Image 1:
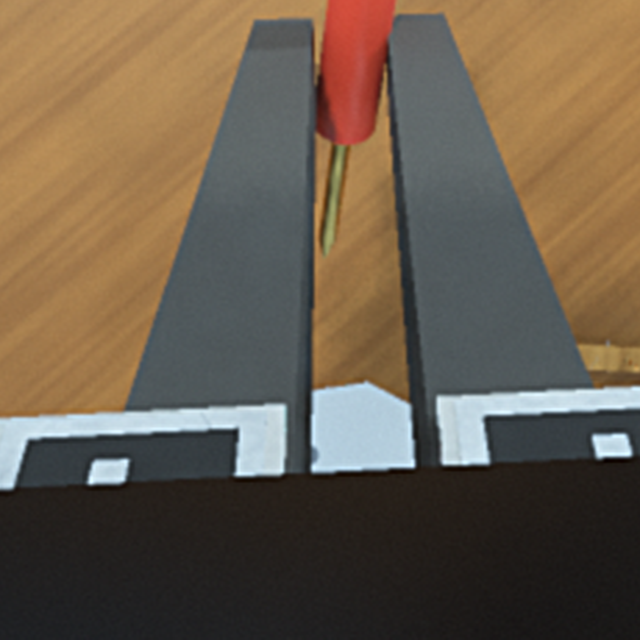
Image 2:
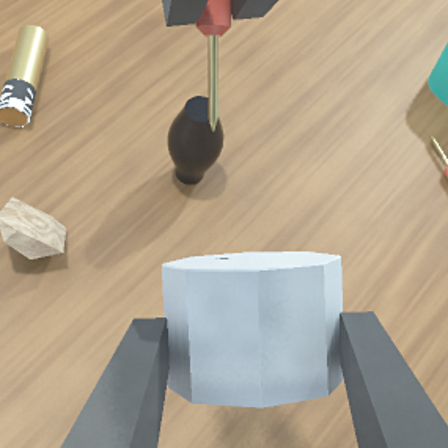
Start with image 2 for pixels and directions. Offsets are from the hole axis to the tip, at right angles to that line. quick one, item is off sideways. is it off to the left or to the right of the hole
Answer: to the left
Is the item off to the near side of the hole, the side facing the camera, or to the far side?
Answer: far
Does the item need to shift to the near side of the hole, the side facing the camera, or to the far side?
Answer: near
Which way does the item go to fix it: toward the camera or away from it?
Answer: Toward the camera, 6.8 mm.
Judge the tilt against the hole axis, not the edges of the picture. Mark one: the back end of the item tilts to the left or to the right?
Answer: right
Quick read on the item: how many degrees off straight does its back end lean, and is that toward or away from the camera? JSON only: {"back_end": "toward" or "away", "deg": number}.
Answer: {"back_end": "toward", "deg": 3}
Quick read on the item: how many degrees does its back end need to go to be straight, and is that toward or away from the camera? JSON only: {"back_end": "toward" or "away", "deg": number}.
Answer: {"back_end": "away", "deg": 3}
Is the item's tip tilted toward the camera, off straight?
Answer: No.
